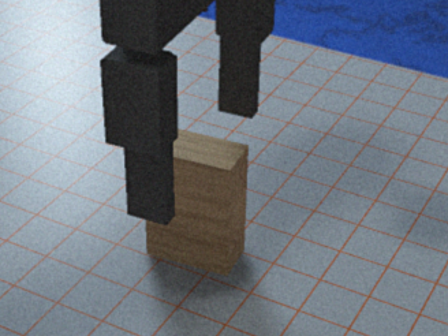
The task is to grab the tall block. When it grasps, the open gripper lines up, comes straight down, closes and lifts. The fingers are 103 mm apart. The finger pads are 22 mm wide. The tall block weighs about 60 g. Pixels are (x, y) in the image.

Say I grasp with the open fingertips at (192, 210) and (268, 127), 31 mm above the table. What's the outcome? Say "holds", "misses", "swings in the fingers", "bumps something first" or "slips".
bumps something first
